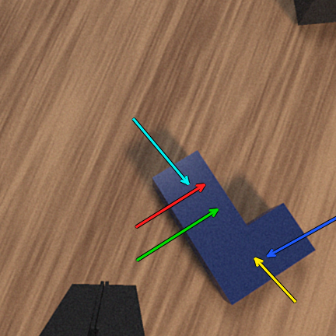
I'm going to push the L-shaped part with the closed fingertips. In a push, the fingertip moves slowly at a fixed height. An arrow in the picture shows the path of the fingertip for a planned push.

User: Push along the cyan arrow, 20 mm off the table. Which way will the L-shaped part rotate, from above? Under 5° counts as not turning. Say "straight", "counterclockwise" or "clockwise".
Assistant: straight
